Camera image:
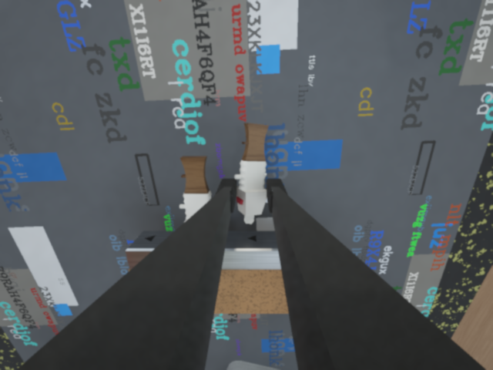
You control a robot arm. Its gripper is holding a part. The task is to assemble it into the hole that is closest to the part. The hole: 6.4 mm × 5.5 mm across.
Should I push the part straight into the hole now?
No. Tilt the part's rear end 4.4° left and 7.7° closer to the camera, pivoting on its tip. Roll it 27.2° clockwise, as seen from its rear end. Move the part 2.7 mm right and 1.2 mm closer to the camera. Then slide it straight in.
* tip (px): [248, 222]
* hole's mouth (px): [253, 238]
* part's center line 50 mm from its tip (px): [255, 142]
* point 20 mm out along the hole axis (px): [253, 210]
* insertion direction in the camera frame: [0.00, 0.94, 0.33]
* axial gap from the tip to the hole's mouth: 10.4 mm
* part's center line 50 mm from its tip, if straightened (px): [248, 142]
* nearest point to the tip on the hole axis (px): [253, 224]
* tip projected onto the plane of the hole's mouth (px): [248, 237]
